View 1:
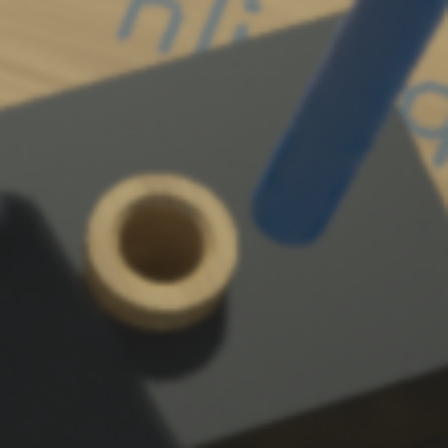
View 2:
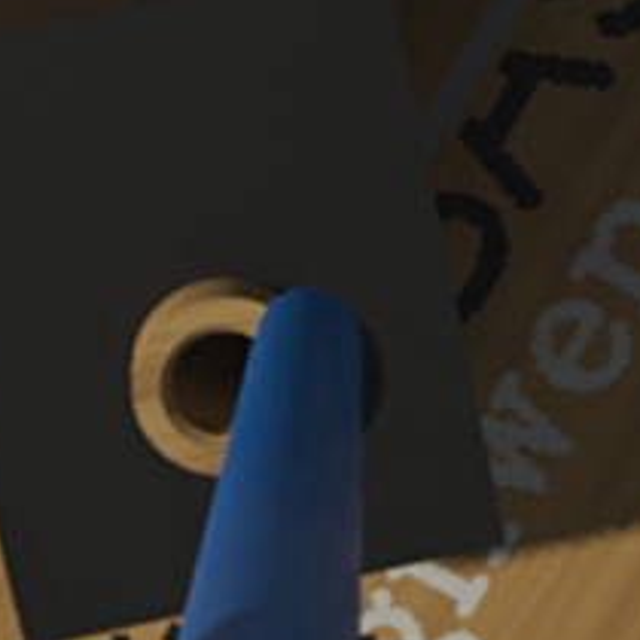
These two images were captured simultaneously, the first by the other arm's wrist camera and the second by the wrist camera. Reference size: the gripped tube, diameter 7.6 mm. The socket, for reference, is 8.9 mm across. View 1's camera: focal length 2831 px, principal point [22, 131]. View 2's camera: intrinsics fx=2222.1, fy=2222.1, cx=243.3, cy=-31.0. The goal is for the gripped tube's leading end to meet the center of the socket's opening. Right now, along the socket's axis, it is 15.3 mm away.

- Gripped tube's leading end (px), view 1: [288, 212]
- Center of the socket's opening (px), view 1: [162, 241]
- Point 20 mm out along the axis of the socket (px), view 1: [189, 146]
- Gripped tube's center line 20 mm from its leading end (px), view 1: [353, 91]
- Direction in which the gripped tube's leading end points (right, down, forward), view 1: [-0.22, 0.56, 0.80]
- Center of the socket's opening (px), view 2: [225, 387]
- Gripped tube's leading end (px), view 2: [308, 339]
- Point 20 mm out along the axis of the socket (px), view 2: [234, 487]
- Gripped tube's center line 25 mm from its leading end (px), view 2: [298, 415]
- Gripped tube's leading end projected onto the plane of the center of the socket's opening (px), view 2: [295, 275]
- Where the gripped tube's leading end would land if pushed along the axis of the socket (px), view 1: [262, 282]
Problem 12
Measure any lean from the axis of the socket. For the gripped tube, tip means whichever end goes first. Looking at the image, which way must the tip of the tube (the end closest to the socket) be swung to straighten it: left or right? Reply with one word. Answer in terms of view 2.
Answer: left
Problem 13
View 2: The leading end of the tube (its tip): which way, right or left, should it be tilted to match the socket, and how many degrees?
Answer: Left, 4°
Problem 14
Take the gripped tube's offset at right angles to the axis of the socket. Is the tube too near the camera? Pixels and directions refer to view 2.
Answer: Yes
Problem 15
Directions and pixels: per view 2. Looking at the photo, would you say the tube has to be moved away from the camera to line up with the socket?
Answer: Yes
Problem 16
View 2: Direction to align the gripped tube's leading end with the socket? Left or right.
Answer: Left
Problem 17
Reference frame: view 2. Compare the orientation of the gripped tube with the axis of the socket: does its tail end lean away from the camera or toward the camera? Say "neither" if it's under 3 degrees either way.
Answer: Toward
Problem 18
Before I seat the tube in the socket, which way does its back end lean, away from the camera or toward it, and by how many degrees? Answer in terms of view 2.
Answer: Toward the camera, by 9 degrees.
